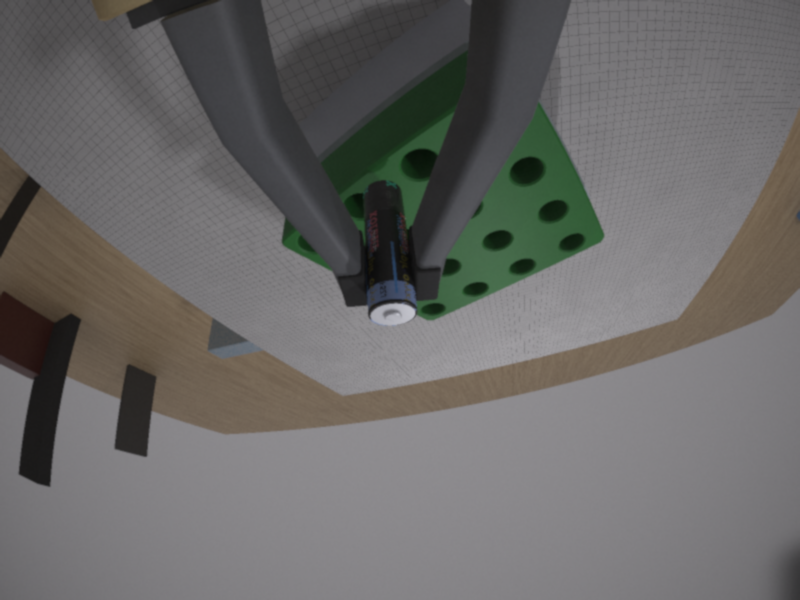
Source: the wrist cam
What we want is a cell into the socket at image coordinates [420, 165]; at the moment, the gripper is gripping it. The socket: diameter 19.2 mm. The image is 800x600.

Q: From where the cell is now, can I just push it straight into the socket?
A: No. Move the cell 19.9 mm right and 5.3 mm toward the camera. Then slide it straight in.
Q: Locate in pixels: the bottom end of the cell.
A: (382, 194)
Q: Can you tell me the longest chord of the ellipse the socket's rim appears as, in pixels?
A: 39
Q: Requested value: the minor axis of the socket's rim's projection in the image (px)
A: 30
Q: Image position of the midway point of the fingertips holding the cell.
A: (389, 280)
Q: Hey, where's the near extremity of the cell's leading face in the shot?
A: (379, 179)
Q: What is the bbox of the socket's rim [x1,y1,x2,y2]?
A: [400, 149, 440, 180]
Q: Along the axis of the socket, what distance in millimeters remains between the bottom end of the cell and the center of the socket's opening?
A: 11.2 mm
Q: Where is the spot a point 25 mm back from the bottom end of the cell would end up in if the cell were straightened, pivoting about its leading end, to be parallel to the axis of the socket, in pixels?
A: (385, 233)
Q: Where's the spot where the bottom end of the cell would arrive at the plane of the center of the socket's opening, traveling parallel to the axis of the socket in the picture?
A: (381, 179)
